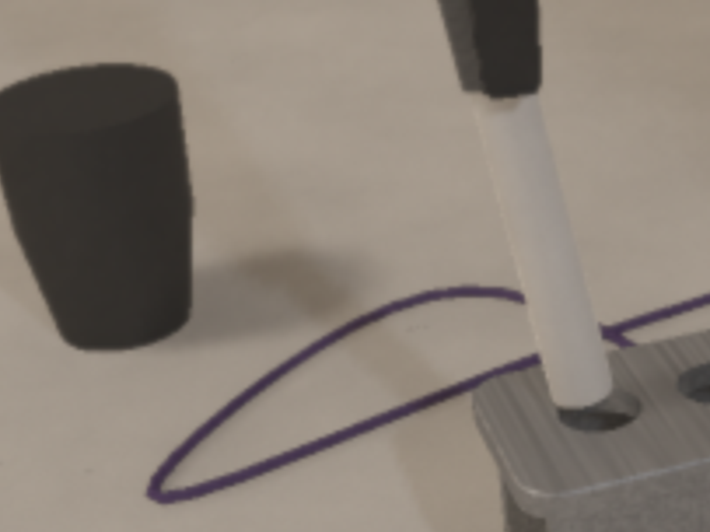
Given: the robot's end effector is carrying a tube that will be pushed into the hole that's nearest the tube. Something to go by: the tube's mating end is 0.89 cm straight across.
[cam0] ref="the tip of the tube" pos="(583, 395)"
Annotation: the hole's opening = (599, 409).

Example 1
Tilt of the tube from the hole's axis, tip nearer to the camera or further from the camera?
Nearer
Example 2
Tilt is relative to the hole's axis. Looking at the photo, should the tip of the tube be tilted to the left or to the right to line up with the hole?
To the left.
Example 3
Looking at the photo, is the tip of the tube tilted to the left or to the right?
To the right.
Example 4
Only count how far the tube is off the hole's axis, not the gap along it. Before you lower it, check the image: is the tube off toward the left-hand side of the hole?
Yes
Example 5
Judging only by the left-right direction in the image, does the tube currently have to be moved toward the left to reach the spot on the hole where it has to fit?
No
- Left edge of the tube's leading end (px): (556, 401)
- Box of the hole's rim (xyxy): [557, 388, 641, 432]
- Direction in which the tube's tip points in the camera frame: [0.21, 0.91, 0.36]
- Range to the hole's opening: 27.2 cm
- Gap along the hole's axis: 1.9 mm
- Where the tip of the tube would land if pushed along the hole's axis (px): (584, 406)
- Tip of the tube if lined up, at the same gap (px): (598, 398)
